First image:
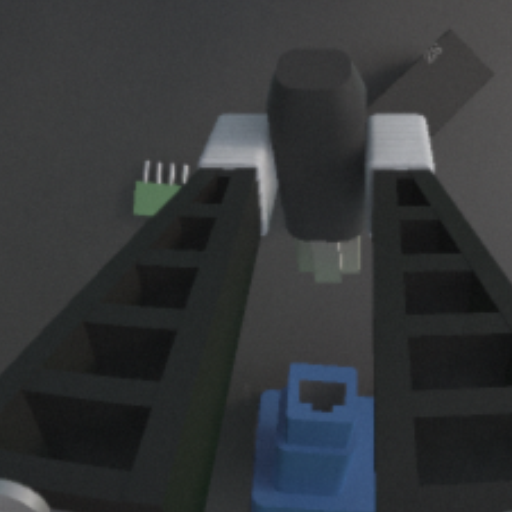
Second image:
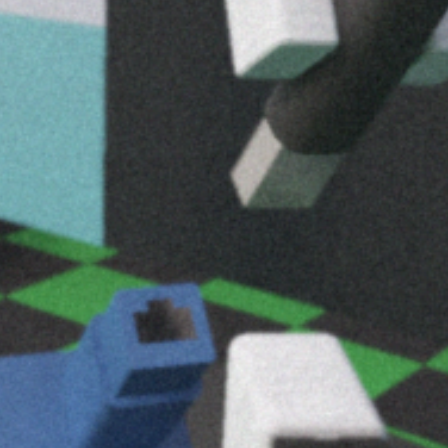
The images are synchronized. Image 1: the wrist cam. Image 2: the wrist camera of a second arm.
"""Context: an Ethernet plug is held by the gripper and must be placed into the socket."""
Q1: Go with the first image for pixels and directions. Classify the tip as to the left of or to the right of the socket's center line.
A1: left

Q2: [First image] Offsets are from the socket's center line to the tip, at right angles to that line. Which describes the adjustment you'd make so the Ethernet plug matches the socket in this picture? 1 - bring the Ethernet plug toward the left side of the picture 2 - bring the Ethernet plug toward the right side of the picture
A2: 2

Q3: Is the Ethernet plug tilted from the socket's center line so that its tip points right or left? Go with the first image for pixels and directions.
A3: right

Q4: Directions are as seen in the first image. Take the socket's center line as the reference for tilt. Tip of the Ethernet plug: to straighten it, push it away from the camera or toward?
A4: Toward

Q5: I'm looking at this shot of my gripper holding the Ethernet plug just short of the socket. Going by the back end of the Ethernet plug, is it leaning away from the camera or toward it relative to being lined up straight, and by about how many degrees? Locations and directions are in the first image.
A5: Toward the camera, 11°

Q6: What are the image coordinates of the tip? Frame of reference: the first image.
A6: (329, 258)

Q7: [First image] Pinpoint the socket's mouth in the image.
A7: (322, 392)

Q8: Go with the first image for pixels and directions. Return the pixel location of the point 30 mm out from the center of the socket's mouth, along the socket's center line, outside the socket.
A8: (334, 328)

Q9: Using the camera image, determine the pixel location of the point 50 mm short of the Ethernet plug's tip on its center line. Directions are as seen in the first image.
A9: (314, 79)

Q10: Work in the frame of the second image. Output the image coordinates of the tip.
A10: (270, 191)

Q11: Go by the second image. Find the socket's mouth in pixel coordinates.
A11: (164, 325)

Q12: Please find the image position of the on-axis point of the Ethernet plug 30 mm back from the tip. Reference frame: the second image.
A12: (354, 57)

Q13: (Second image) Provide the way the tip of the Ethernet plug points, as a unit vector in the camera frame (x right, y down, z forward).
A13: [-0.25, 0.61, 0.75]

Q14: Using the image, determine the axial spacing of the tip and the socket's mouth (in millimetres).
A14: 53.9 mm

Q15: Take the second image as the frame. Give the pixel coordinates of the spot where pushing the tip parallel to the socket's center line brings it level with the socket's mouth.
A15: (182, 325)

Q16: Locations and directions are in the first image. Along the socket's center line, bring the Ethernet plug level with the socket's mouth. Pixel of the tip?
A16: (308, 390)
